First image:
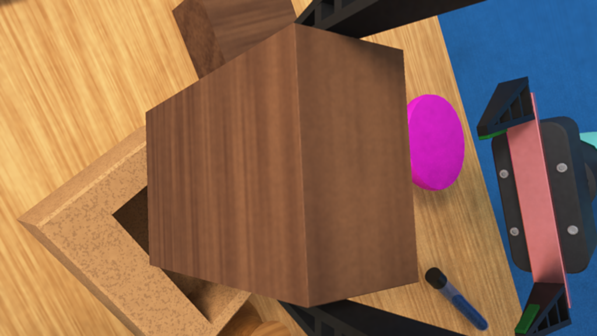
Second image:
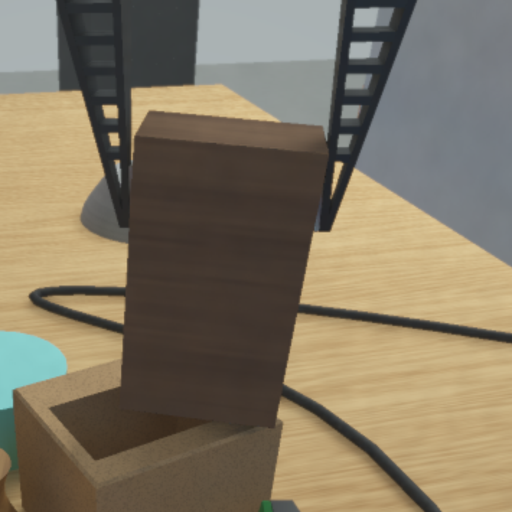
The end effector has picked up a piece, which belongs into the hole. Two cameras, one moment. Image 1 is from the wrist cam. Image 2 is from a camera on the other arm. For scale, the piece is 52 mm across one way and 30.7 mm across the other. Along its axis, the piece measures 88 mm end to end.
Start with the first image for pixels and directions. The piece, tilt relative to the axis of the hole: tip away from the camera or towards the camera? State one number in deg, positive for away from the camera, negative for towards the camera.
1
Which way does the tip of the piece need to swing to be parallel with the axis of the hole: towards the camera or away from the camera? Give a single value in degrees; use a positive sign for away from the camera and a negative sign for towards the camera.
-1
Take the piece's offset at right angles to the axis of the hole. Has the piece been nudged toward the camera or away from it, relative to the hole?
Toward it
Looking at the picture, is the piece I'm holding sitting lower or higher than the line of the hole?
higher
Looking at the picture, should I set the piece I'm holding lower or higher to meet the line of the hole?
lower
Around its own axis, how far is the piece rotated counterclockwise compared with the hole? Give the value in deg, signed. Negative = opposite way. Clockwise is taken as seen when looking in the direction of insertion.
-39
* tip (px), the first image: (190, 186)
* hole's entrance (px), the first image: (199, 238)
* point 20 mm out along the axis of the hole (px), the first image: (224, 242)
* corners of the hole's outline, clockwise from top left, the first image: (111, 214), (186, 151), (268, 257), (211, 324)
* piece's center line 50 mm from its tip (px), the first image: (262, 176)
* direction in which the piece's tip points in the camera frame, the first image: [-0.59, 0.08, 0.80]
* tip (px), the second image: (199, 395)
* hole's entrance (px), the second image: (141, 410)
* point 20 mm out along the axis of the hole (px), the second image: (143, 361)
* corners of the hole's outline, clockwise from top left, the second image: (47, 407), (181, 367), (236, 413), (95, 461)
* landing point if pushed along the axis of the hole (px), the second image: (198, 407)
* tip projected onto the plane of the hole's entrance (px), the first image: (184, 187)
